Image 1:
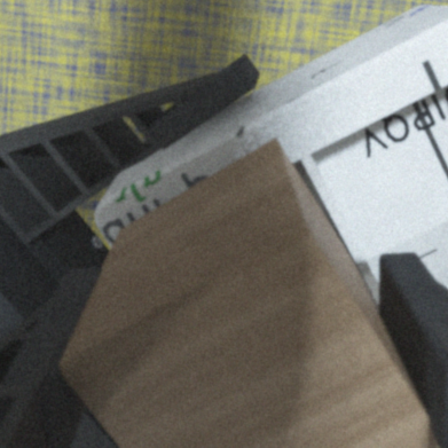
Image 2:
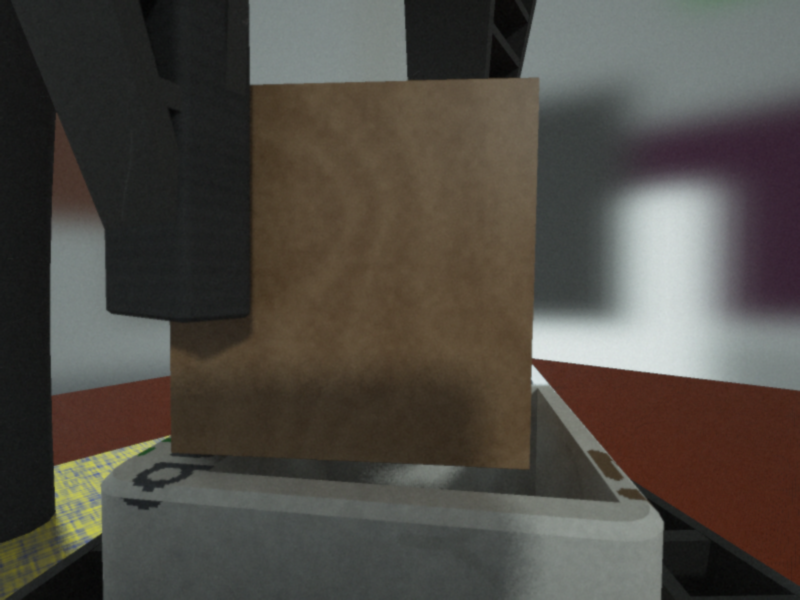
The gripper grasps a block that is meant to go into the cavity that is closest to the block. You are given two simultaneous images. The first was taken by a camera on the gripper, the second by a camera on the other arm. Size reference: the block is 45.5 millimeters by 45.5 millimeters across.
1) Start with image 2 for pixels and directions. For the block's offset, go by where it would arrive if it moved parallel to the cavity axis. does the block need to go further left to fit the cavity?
no
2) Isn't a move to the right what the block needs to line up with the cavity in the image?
Yes
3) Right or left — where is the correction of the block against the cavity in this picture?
Right
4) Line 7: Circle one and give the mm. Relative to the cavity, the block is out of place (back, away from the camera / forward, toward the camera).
Back, away from the camera, 1.7 mm
